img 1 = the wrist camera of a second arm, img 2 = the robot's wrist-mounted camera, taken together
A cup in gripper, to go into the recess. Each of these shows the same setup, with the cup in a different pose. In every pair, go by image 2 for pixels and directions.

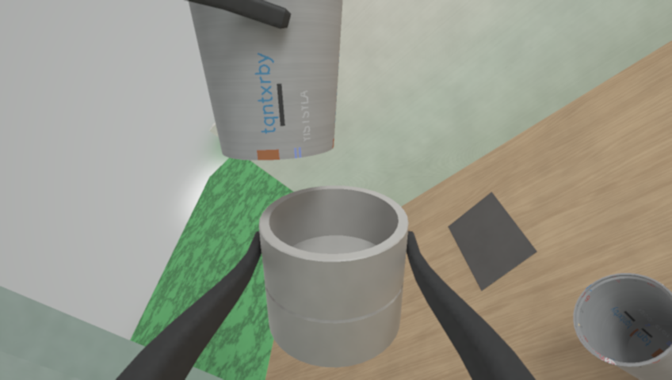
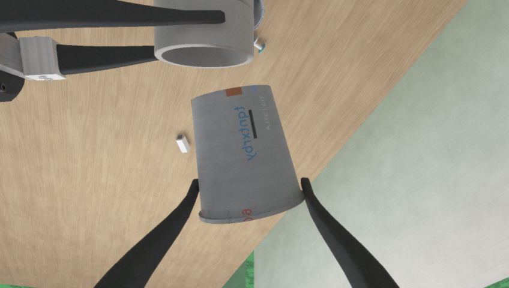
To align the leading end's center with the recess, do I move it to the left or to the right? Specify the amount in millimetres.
13 mm left
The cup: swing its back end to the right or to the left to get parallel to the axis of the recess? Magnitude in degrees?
10 degrees left
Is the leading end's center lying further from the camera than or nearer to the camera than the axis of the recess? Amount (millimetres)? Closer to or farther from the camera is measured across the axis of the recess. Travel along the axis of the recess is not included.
20 mm nearer
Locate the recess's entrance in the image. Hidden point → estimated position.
(205, 58)

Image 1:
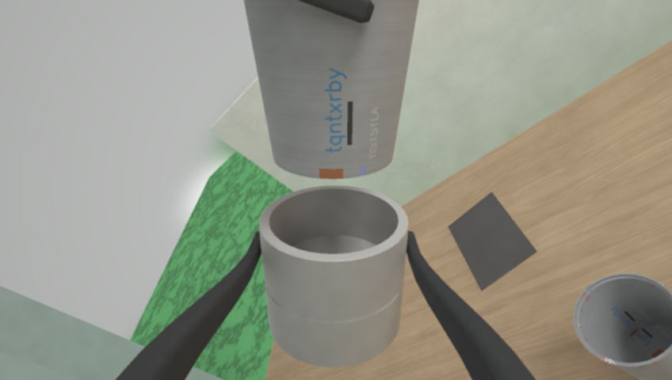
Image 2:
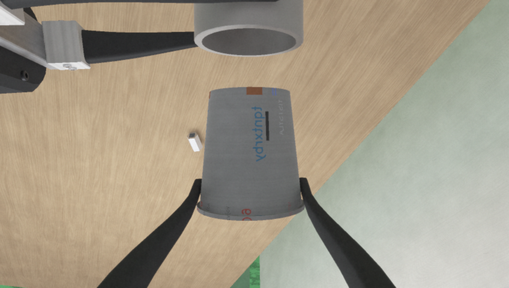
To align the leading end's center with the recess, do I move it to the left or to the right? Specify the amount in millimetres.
0 mm
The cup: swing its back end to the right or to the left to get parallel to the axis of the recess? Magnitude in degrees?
0 degrees
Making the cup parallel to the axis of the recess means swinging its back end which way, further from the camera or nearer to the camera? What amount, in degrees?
0 degrees
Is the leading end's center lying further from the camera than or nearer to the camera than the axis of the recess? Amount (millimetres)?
0 mm
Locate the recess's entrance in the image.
(249, 43)

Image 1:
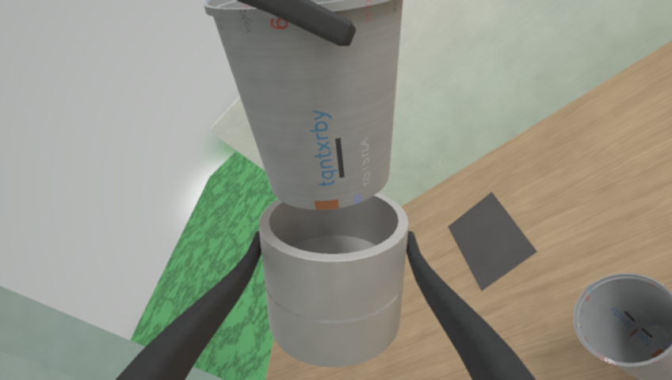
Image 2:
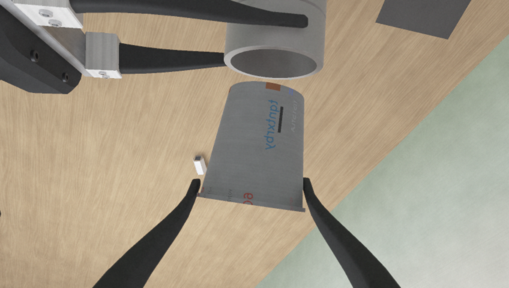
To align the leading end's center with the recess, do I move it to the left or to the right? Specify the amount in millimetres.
3 mm right
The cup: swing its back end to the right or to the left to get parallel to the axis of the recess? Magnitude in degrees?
4 degrees right
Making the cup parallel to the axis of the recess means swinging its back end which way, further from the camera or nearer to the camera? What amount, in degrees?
6 degrees further
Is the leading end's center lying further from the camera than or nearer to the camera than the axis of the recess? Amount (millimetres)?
2 mm nearer
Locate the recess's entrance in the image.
(273, 65)

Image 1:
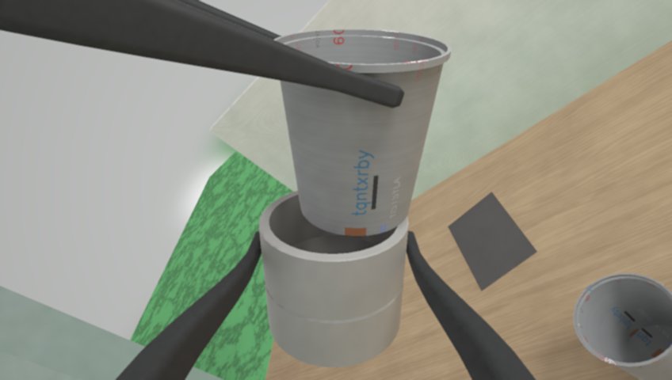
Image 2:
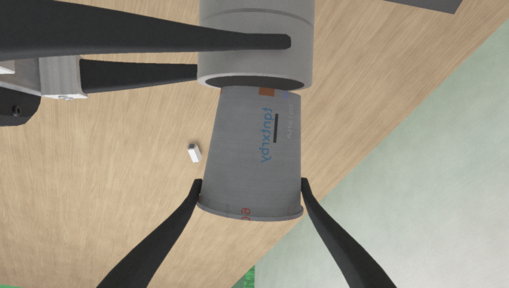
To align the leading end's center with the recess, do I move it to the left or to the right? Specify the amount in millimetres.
3 mm left
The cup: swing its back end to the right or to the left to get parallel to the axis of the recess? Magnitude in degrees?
4 degrees right
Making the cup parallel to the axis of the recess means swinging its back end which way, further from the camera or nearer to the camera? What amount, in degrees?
0 degrees
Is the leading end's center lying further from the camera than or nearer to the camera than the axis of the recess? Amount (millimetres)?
9 mm further
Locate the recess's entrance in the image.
(254, 84)

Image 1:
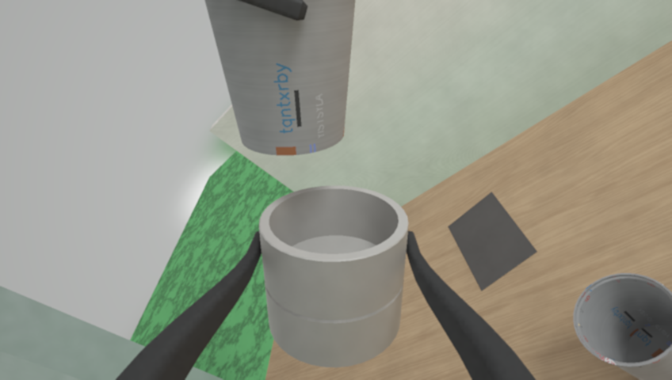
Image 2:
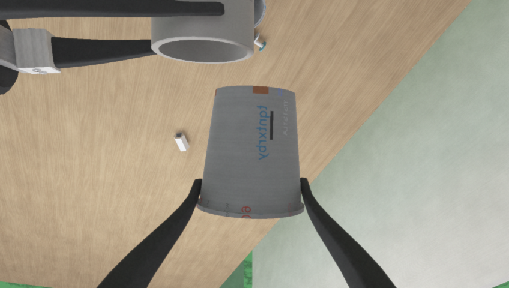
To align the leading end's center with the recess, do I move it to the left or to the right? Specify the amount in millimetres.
27 mm left
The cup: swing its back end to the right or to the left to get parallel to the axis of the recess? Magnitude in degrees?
3 degrees right
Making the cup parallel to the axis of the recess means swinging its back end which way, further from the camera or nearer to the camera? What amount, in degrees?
2 degrees further
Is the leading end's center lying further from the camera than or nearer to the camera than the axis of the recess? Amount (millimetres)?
14 mm nearer
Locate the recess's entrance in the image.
(204, 52)

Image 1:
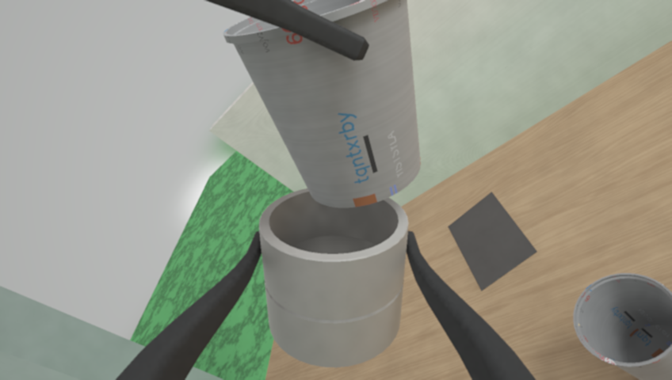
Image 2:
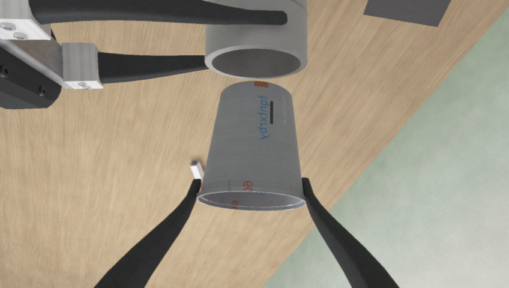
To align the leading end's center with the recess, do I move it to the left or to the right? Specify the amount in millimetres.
0 mm
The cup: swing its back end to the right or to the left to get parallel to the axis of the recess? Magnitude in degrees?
2 degrees right
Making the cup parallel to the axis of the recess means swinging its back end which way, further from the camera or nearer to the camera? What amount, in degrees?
16 degrees further
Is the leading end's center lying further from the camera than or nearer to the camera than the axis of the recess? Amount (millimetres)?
11 mm further
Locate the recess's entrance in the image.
(256, 65)
